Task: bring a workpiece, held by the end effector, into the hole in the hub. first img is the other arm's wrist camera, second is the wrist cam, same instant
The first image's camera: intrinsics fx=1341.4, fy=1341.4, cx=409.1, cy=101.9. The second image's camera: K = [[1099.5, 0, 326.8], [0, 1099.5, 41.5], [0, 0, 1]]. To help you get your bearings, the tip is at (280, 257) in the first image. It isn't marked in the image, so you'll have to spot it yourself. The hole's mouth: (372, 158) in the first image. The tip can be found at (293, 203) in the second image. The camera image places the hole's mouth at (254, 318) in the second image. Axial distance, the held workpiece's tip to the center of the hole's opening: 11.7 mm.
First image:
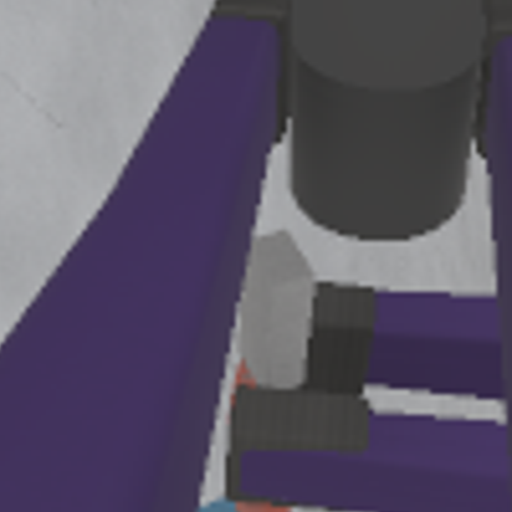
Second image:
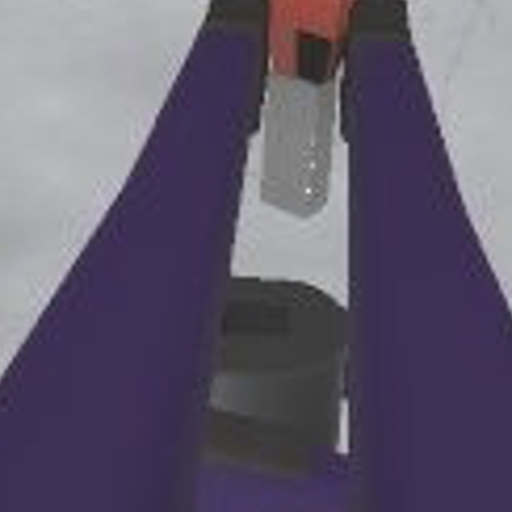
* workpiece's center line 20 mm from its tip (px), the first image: (269, 371)
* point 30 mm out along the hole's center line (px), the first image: (362, 336)
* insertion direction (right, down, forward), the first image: [0.06, -0.74, -0.67]
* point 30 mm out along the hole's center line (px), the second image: (260, 120)
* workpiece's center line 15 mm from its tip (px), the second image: (301, 101)
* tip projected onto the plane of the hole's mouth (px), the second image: (290, 273)
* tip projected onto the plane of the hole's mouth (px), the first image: (280, 181)
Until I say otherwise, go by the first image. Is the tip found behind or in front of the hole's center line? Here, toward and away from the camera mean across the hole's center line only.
in front
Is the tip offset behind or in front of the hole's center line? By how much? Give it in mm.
in front, 4 mm
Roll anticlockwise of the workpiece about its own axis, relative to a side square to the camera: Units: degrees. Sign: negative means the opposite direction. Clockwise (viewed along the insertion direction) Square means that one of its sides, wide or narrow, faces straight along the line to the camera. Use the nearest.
-29
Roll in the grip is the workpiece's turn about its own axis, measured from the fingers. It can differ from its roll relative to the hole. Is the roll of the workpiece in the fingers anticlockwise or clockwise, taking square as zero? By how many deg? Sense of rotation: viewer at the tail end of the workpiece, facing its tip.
clockwise, 31 deg
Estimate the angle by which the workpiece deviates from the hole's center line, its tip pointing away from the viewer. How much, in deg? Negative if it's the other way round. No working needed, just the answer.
1
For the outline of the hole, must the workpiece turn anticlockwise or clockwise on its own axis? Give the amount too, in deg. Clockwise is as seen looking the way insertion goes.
anticlockwise, 31 deg
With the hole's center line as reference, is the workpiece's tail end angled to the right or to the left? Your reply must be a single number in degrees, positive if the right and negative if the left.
-4
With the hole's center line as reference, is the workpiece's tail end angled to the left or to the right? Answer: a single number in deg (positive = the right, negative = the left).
-4
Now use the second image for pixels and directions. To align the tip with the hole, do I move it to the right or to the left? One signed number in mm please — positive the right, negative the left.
-5
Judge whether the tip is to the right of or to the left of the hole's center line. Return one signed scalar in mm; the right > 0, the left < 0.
5
